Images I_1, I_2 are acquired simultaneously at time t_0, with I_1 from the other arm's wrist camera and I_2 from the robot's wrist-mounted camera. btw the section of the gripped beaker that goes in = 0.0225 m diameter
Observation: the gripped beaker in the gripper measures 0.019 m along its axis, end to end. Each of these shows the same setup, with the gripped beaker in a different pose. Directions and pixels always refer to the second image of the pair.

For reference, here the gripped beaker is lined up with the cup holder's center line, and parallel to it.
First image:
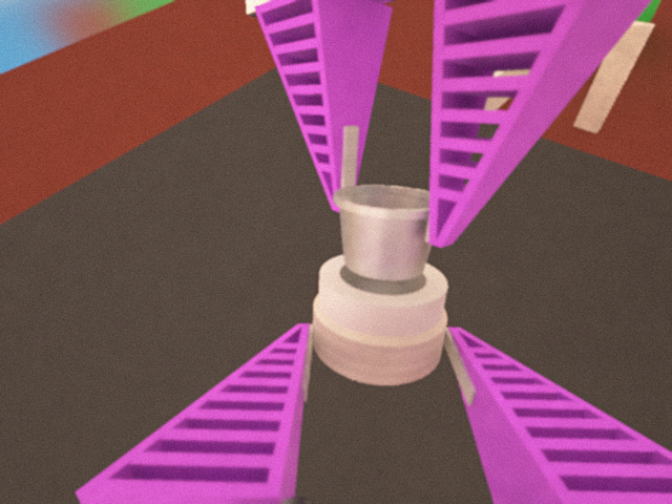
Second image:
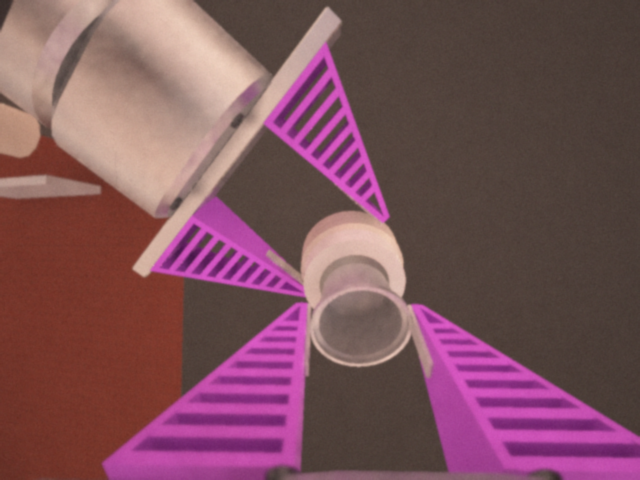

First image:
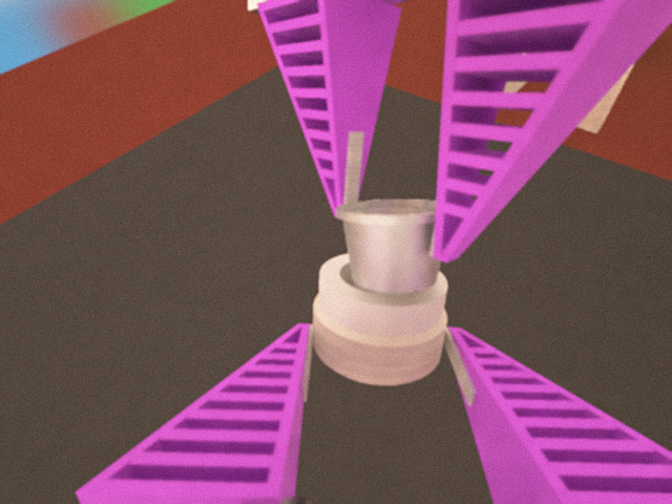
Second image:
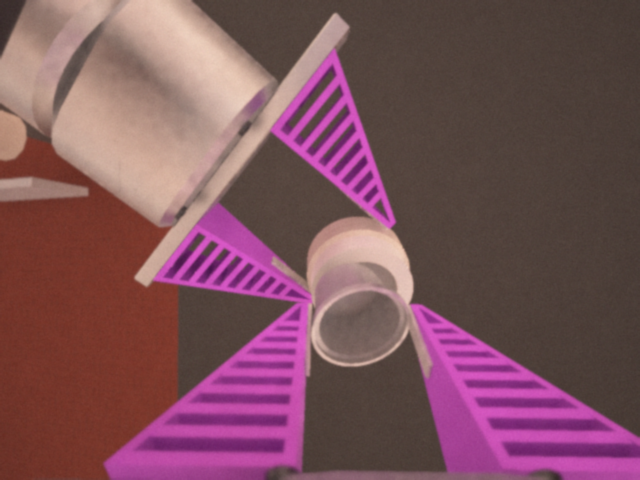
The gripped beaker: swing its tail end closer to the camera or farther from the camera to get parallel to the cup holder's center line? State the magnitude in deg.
2° closer
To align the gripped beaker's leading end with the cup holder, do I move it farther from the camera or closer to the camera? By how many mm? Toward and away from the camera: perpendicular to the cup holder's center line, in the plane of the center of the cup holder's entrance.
3.1 mm farther
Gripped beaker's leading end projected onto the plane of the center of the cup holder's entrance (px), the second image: [346, 287]
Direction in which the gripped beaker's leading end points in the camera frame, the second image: [-0.16, -0.45, 0.88]

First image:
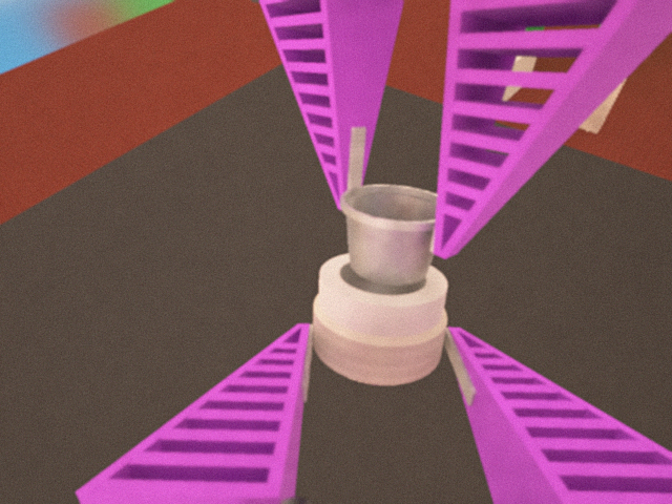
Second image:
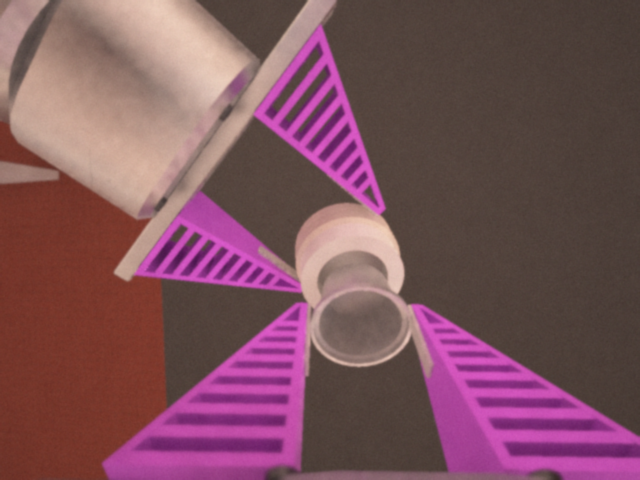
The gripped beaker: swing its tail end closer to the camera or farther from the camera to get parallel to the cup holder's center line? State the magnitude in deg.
5° farther
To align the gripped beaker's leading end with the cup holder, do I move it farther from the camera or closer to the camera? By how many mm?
2.9 mm closer
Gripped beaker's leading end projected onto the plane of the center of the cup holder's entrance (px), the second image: [354, 287]
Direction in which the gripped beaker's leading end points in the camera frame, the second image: [0.00, -0.45, 0.89]

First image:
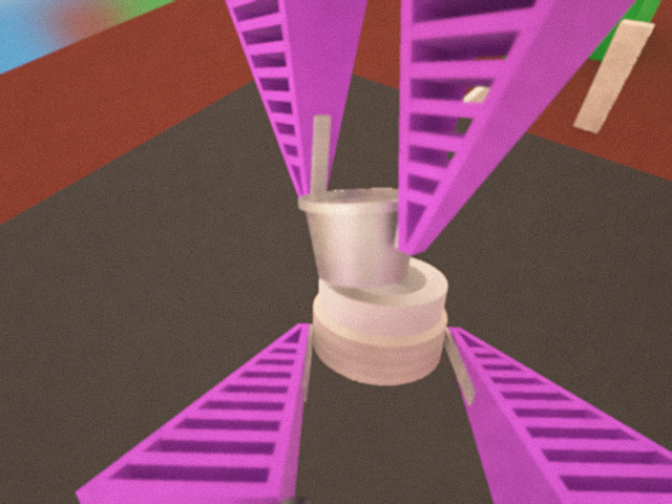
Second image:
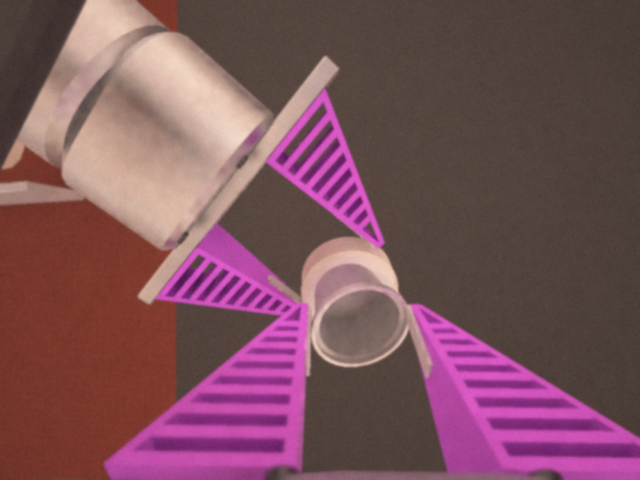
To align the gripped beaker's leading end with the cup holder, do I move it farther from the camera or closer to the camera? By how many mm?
12.5 mm farther
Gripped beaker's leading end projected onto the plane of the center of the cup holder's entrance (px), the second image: [344, 282]
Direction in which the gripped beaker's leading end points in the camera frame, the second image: [-0.17, -0.44, 0.88]
